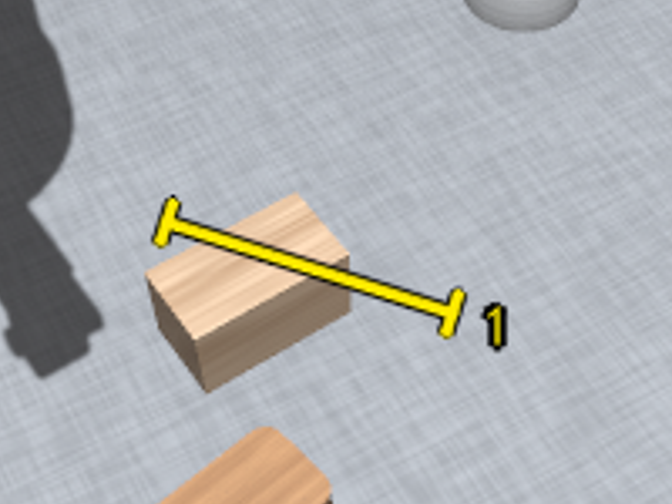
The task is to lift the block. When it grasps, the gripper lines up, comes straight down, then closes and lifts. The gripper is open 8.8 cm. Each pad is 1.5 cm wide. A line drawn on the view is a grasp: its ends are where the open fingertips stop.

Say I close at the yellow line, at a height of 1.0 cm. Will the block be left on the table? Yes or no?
No
